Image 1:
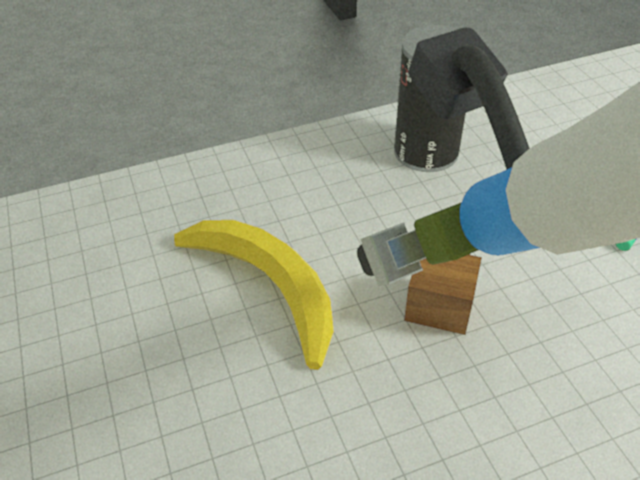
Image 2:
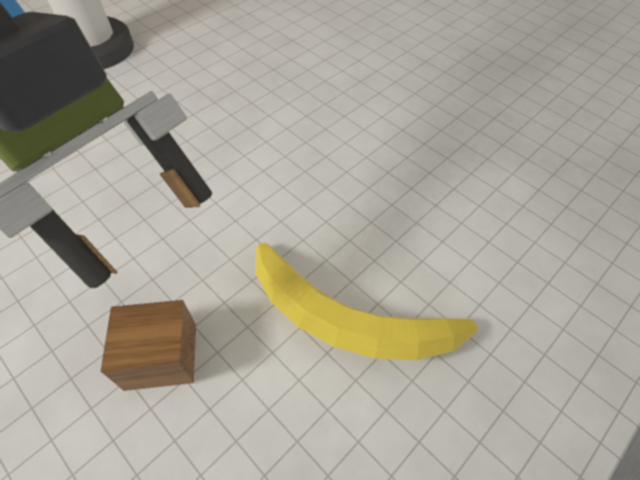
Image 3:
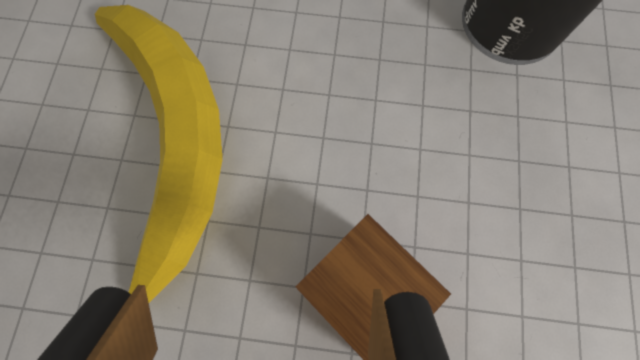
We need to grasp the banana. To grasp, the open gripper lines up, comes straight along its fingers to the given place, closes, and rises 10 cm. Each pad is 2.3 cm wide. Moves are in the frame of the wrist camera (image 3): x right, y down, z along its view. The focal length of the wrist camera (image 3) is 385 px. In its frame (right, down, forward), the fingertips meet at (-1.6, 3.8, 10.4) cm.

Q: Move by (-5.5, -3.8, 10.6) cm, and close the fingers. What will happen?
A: It's held firmly, and lifts cleanly.

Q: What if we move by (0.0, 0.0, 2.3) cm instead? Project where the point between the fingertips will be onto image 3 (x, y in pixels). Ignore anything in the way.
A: (271, 294)

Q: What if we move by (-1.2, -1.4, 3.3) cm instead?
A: (241, 245)

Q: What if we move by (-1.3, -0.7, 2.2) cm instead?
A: (232, 274)

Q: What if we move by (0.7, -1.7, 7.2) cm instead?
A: (300, 225)

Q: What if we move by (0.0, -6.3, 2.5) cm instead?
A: (272, 105)

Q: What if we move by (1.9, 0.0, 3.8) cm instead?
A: (327, 282)
